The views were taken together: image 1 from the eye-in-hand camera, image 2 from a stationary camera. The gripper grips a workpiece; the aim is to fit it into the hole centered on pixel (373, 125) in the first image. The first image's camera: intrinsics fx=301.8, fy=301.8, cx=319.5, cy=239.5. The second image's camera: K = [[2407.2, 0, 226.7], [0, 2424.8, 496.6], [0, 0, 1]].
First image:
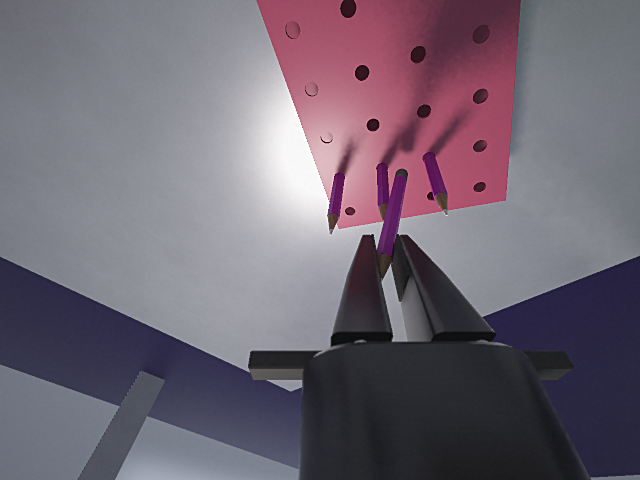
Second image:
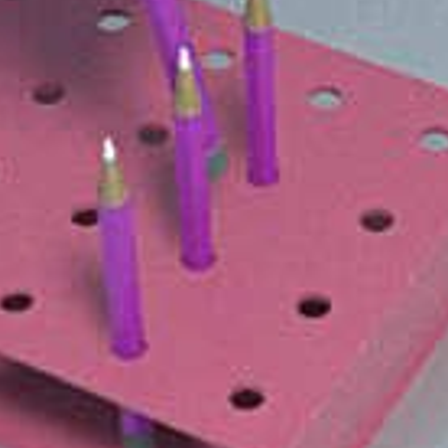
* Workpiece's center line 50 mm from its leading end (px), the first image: [393, 213]
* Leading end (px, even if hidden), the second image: [214, 170]
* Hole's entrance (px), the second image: [86, 214]

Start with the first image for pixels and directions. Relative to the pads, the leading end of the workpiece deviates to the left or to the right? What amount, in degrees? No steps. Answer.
Right, 17°

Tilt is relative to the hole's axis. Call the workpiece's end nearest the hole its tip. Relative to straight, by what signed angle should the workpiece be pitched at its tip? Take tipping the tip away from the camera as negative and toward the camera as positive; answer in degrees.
+6°

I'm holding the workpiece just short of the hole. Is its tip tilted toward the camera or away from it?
Away from the camera.

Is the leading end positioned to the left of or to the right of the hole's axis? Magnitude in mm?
Right, 15.6 mm

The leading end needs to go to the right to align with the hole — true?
No
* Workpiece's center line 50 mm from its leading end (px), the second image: [167, 23]
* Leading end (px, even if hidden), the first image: [401, 173]
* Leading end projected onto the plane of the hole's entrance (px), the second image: [217, 222]

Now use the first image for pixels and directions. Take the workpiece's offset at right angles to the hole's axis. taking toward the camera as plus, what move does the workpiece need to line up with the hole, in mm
+28.6 mm

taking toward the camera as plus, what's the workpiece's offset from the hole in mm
-28.6 mm
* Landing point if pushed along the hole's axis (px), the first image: [400, 161]
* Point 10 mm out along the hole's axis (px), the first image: [373, 131]

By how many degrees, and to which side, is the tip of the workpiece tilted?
9° to the right

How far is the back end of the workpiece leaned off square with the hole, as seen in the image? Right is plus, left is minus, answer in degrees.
-9°
